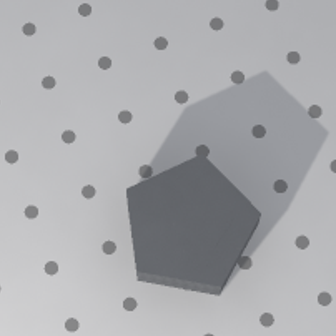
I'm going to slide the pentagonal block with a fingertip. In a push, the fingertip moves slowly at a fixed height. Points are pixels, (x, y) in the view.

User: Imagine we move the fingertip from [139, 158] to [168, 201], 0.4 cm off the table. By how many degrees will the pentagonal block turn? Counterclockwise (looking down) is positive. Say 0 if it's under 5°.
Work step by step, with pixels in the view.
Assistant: In the view, it goes mostly down.
The center of mass is at [189, 227]. Projected to the push's height, it's at [188, 231].
The push's line passes through the center of mass.
Pushing down, through the center of mass, slides it with almost no turn.
Answer: 0
